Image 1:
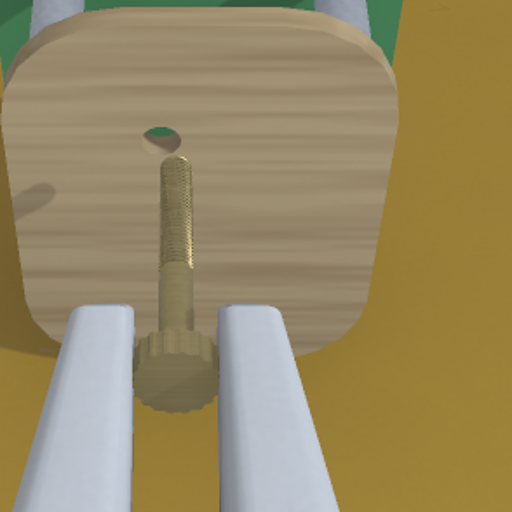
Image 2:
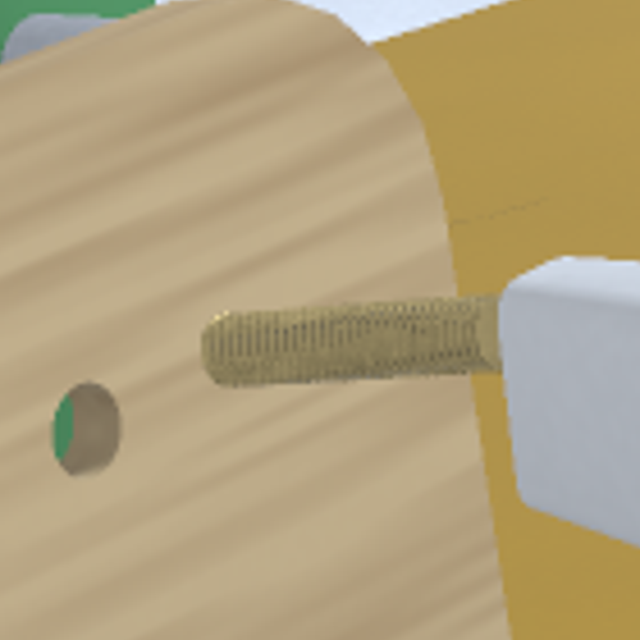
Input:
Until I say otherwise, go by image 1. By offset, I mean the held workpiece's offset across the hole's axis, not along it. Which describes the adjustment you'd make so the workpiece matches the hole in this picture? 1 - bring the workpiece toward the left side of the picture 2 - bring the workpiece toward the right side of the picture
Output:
1
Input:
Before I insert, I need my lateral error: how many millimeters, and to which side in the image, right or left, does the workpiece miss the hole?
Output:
1.4 mm, right
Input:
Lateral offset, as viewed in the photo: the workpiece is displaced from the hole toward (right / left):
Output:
Right
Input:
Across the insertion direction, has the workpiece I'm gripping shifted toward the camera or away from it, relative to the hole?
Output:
It has shifted toward the camera.
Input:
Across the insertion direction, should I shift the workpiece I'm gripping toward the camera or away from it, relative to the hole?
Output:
I should shift it away from the camera.
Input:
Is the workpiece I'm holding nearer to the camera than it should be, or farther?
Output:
It's nearer than it should be.
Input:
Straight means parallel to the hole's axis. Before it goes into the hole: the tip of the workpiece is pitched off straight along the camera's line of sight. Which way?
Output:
Away from the lens
